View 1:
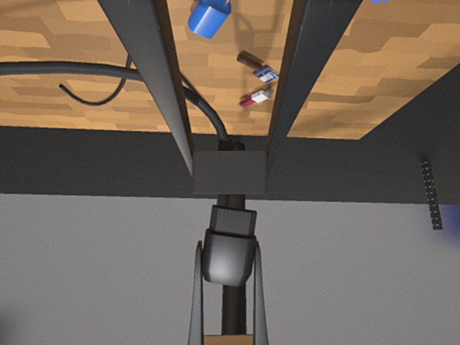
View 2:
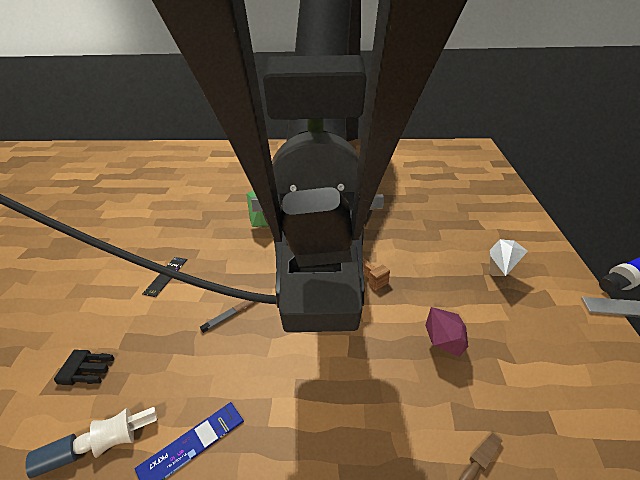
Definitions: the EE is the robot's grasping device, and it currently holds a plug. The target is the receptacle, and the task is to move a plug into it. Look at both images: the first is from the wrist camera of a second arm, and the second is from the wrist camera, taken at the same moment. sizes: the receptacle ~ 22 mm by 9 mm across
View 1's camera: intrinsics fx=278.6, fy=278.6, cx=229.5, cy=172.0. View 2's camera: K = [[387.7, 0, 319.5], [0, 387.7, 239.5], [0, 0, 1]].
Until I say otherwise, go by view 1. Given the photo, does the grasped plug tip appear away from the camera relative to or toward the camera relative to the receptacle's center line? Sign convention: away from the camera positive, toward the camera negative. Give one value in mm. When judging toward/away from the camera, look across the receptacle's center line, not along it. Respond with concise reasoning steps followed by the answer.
View 1: tip at (234, 208), receptacle at (225, 191)
View 2: tip at (325, 255), receptacle at (314, 263)
Let g be the gap along the axis, d the offset away from view 1's camera, and s the offset to the right in view 1
s ≈ 4.3 mm
In view 1 it looks 8.0 mm out along the axis: 1.0 g - 0.1 d = 8.0
In view 2 it looks 2.9 mm out along the axis: 0.52 g - 0.85 d - 0.01 s = 2.9
Solving: g = 8.2 mm, d = 1.5 mm
Answer: 1.5
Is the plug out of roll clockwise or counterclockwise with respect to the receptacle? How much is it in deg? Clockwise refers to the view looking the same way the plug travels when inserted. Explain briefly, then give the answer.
Across its tip, its midline runs from (212, 205) to (257, 212)
Matched to the receptacle, that would run from (212, 205) to (257, 212)
So it's rolled about 0°
Answer: 0°
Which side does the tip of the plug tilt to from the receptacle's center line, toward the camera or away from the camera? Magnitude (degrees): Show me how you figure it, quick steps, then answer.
Tip at (234, 208)
30 mm back along its center line: (225, 270)
If it were straight, that would be at (234, 271)
The difference has a component of 0.1 px away from the camera
At about 0.8 px/mm, that's 0.1 / 0.8 = 0.1 mm
Its back end leans asin(0.1 / 30) = 0° that way
Answer: 0°
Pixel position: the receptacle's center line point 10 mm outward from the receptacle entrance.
(225, 213)
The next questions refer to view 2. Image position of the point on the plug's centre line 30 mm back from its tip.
(313, 209)
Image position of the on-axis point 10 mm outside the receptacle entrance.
(314, 250)
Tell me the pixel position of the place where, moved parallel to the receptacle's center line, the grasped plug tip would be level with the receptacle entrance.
(325, 265)
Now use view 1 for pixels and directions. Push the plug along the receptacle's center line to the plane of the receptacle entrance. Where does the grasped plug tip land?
(234, 191)
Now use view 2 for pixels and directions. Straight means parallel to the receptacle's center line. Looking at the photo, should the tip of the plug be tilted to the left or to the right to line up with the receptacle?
To the left.
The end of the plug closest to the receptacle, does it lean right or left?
It leans right.
